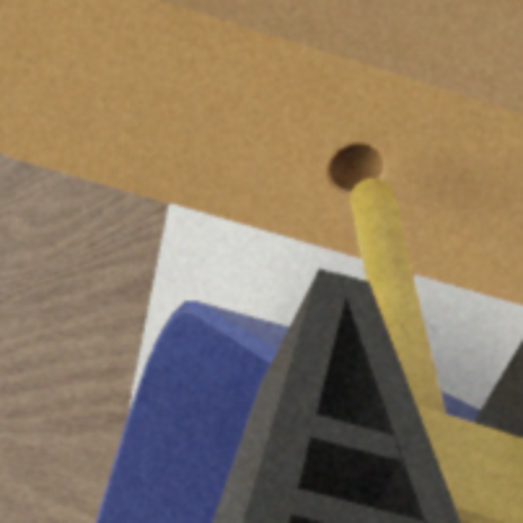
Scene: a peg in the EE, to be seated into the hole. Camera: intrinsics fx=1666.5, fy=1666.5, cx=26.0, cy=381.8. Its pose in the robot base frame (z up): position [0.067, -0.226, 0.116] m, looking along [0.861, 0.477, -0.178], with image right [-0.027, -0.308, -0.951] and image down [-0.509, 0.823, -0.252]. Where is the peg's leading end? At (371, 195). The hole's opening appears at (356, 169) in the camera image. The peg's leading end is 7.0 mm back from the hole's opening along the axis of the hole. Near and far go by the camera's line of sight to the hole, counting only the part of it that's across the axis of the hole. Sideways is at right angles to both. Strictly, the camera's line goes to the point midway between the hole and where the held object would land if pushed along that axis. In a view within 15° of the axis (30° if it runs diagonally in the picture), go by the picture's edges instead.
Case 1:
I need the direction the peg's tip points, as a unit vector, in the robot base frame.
[0.99, -0.08, -0.08]
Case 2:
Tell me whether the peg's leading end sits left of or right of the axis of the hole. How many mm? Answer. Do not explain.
0.6 mm right
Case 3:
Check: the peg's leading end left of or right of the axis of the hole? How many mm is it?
0.6 mm right
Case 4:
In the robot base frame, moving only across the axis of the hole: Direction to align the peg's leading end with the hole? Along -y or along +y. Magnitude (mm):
0.8 mm +y
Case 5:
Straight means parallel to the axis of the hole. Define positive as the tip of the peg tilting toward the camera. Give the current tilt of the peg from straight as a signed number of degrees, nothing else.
-3
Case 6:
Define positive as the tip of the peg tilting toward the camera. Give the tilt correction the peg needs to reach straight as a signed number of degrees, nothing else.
3
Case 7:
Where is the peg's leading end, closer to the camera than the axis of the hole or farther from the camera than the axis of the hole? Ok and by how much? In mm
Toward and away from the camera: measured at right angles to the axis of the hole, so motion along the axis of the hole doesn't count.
0.6 mm closer
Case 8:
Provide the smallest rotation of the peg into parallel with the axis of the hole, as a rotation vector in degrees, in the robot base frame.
[0, -4, 0]
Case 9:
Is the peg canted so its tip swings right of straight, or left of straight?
Right
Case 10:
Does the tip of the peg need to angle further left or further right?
Further left
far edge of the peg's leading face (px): (376, 209)
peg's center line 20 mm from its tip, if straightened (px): (409, 303)
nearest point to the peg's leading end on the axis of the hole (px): (368, 202)
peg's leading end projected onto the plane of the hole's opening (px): (360, 162)
